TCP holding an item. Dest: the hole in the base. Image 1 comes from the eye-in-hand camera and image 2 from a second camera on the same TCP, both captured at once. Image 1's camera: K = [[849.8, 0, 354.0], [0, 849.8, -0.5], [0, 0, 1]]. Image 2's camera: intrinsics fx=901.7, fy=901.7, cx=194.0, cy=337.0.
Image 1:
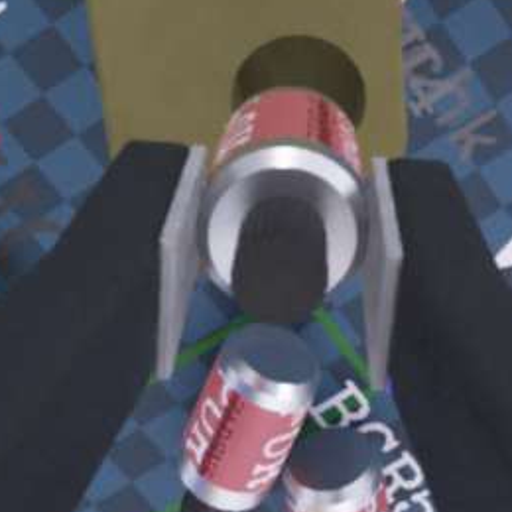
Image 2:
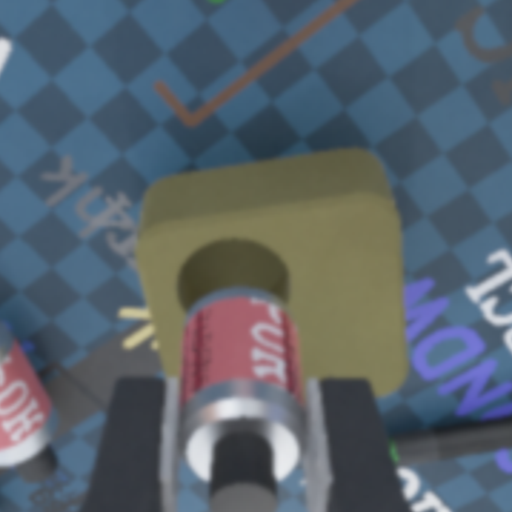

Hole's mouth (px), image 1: (298, 99)
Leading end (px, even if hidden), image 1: (289, 149)
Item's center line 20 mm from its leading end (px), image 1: (286, 192)
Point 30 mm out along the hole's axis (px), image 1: (295, 166)
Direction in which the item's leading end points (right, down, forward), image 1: [-0.05, -0.16, 0.99]
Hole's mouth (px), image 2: (233, 288)
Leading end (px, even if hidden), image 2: (239, 326)
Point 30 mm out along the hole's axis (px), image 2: (234, 368)
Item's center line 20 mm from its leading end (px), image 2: (241, 392)
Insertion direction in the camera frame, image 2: [0.03, -0.59, 0.81]
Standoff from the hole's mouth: 18 mm
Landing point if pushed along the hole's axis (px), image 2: (238, 280)
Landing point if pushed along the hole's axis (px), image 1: (292, 110)
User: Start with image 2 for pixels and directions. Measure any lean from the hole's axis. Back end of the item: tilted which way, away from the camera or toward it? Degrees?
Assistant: Away from the camera, 5°
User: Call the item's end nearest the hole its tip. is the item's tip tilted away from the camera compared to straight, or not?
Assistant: no
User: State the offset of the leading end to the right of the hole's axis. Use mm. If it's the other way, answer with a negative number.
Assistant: +1
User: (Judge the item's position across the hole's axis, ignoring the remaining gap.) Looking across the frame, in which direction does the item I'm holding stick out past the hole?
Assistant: To the right.
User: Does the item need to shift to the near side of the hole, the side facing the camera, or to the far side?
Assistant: far
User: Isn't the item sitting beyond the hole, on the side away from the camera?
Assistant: No
